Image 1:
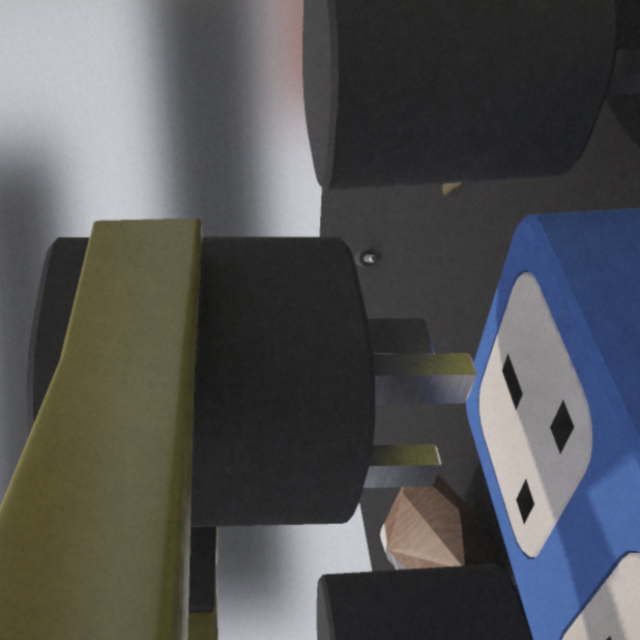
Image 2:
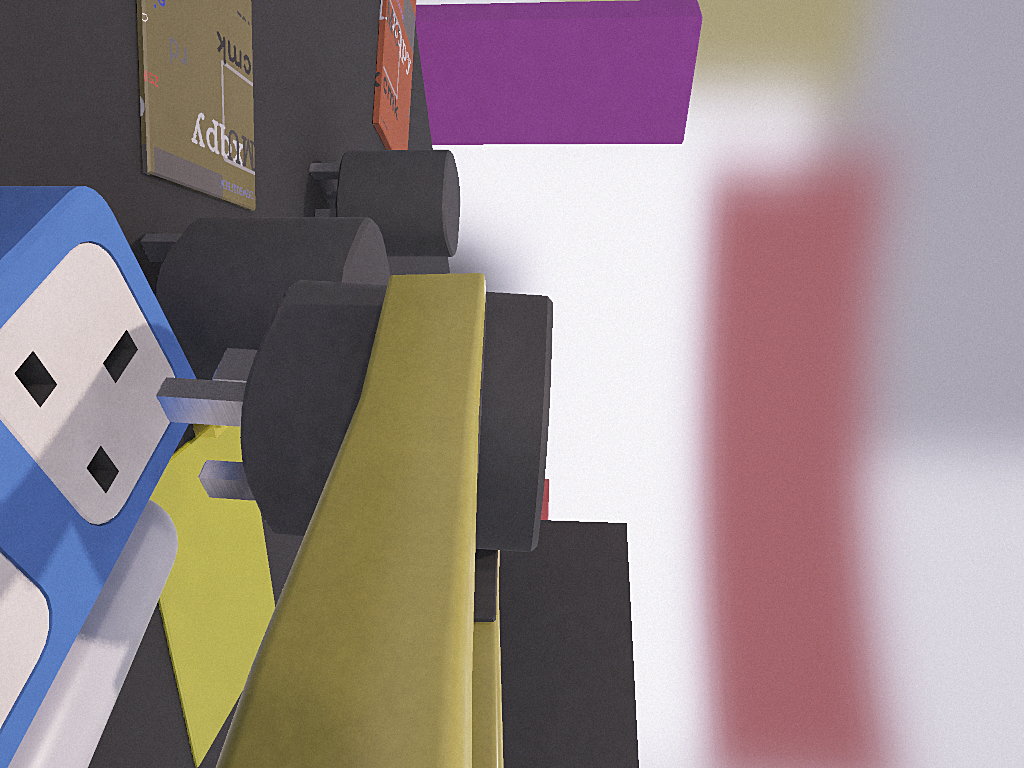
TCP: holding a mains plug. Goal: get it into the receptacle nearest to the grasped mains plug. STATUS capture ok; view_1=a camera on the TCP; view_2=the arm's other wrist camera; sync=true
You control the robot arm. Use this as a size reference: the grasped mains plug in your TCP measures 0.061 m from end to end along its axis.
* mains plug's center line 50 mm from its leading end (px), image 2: (482, 418)
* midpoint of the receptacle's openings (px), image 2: (100, 385)
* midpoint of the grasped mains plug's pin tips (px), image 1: (438, 377)

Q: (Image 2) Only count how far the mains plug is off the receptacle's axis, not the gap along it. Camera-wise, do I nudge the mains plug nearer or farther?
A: nearer

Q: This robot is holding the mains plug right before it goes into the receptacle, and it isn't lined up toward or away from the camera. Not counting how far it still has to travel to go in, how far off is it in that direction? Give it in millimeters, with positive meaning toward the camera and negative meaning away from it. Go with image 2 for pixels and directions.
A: -7.9 mm

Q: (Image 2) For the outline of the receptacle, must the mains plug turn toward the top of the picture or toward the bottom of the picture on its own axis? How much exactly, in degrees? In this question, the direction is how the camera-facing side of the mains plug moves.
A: up, 2°

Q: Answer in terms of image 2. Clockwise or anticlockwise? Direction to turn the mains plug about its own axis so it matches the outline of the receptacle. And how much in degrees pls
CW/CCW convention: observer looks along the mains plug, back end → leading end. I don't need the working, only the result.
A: clockwise, 2°
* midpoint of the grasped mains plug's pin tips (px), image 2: (206, 400)
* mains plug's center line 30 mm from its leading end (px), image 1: (252, 379)
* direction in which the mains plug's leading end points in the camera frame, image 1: [1.00, -0.01, 0.05]
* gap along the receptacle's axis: 14.6 mm

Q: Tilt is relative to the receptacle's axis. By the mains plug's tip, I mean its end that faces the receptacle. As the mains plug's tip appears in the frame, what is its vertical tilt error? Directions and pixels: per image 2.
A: Tip tilted up

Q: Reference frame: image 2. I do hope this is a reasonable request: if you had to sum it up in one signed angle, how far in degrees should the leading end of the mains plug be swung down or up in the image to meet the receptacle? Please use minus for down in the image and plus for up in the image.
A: -3°
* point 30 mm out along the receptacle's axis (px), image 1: (343, 428)
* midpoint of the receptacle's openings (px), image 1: (524, 417)
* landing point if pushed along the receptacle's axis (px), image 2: (129, 398)
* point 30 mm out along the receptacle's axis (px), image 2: (271, 389)
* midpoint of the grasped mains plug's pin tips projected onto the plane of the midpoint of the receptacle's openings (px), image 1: (528, 372)
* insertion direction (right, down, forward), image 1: [1.00, -0.06, 0.00]

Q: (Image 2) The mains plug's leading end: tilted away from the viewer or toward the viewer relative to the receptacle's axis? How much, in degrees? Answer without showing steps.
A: toward, 3°

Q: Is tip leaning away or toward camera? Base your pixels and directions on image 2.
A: toward
